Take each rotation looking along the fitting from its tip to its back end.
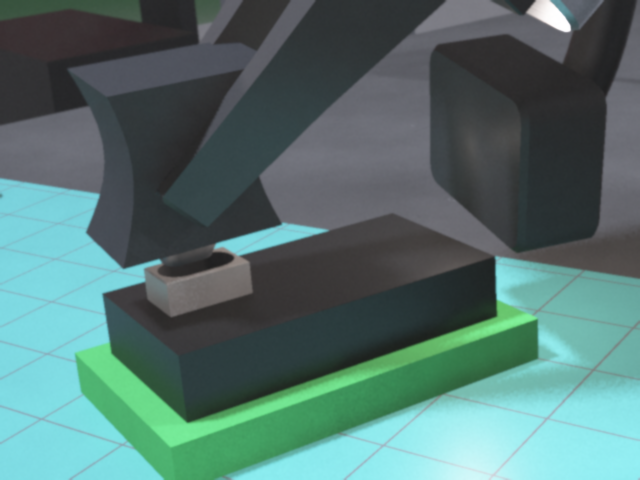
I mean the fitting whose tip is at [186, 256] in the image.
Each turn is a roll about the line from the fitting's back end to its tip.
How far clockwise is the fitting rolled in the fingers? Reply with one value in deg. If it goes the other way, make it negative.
11
